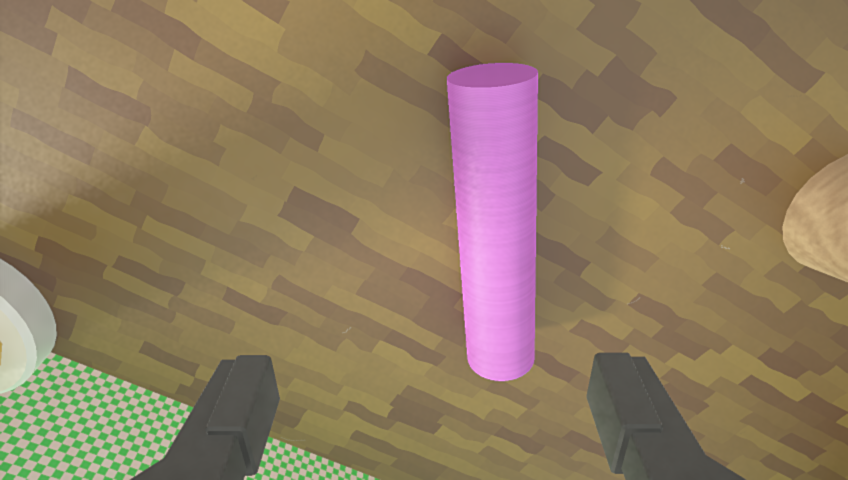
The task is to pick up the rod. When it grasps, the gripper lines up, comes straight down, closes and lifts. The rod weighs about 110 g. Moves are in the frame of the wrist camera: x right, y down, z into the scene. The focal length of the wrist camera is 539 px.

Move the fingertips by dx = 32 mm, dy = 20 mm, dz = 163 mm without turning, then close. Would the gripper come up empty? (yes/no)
no

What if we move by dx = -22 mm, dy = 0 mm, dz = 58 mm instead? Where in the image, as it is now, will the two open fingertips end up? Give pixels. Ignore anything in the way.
[255, 329] and [457, 327]

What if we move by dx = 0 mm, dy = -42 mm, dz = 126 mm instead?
[356, 205] and [499, 203]
